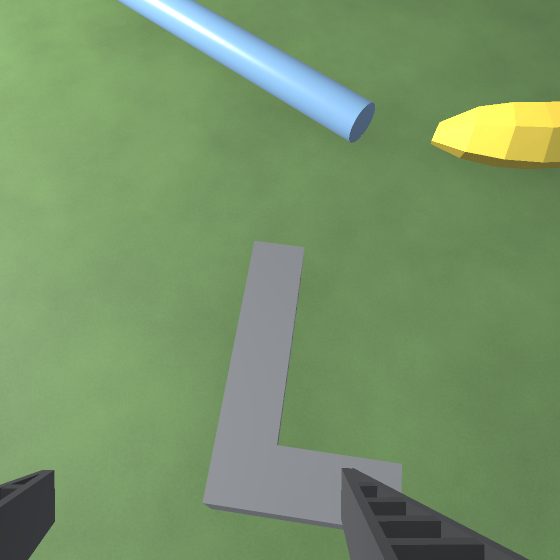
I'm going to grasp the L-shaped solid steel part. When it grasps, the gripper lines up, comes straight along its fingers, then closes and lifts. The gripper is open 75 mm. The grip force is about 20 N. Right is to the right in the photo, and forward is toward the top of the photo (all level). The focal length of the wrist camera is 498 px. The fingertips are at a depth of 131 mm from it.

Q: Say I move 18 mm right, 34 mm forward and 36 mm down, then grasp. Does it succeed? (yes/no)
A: yes

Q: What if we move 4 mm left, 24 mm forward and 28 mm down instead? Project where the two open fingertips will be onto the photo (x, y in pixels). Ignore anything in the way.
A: [91, 425] and [315, 424]

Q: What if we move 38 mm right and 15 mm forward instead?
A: [204, 438] and [473, 436]
